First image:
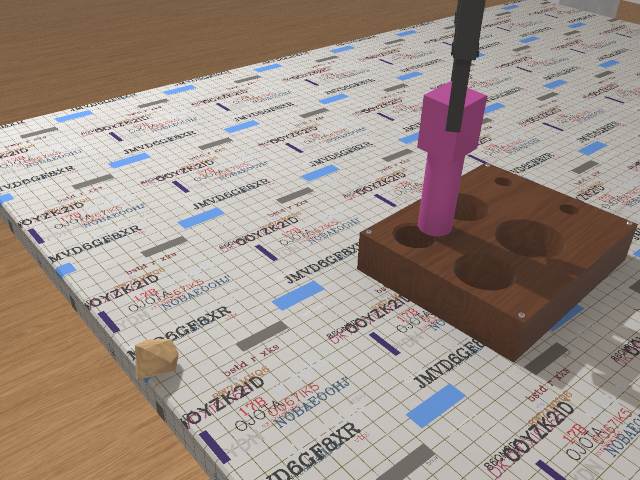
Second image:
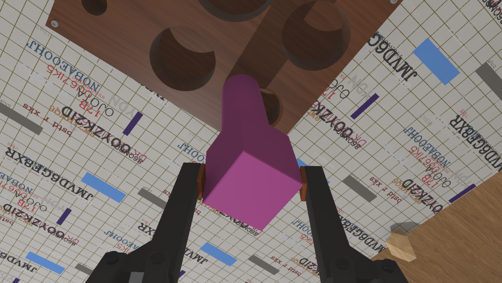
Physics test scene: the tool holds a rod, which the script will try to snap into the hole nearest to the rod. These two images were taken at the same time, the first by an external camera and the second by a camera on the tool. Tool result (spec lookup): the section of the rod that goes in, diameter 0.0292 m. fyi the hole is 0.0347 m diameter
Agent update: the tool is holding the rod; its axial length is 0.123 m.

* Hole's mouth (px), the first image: x=415, y=235
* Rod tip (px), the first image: x=434, y=225
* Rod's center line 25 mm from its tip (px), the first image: x=438, y=202
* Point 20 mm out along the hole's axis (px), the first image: x=417, y=215
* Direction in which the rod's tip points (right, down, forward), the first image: [-0.01, 0.77, 0.63]
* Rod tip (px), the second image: x=241, y=92
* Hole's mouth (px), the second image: x=258, y=110
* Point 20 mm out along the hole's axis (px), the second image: x=258, y=121
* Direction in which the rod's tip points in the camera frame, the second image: [-0.07, -0.50, 0.87]
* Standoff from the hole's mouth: 0.30 cm
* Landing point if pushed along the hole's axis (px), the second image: x=241, y=91
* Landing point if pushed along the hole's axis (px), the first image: x=434, y=228

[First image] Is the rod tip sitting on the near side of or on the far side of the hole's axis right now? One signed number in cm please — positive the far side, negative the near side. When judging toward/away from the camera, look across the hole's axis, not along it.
1.42

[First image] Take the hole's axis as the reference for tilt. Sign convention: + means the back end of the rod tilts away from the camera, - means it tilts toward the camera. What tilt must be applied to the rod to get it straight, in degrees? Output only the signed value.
+5
